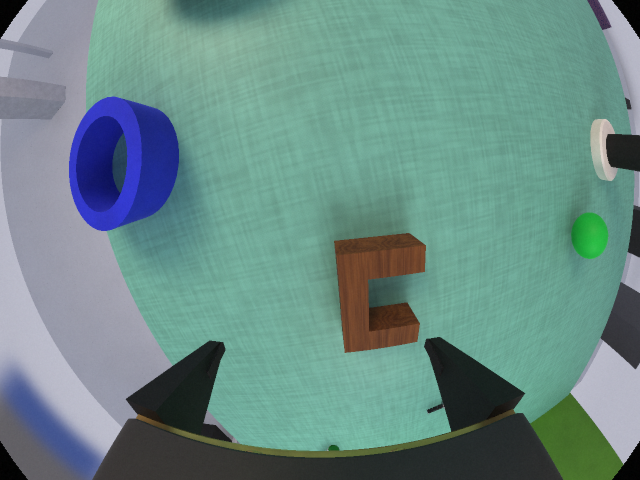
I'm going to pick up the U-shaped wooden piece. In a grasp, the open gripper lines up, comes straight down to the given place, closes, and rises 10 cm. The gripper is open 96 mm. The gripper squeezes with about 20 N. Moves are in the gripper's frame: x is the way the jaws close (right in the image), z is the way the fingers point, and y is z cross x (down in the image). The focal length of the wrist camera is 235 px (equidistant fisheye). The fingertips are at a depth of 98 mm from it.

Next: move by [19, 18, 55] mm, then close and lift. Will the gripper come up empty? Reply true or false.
true

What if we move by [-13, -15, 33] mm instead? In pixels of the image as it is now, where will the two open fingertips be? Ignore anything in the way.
[218, 287] and [385, 286]

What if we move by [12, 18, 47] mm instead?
[270, 322] and [411, 318]
